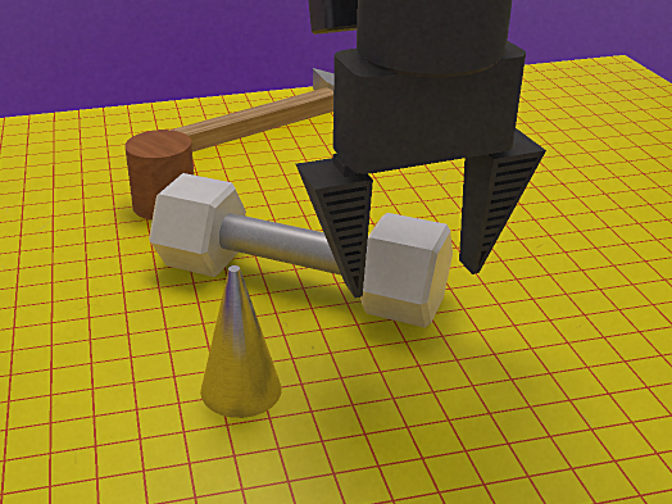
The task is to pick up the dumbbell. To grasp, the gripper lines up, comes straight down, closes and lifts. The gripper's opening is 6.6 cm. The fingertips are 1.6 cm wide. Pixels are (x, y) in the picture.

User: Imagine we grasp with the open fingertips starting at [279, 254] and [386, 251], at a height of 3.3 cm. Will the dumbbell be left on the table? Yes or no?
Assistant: Yes
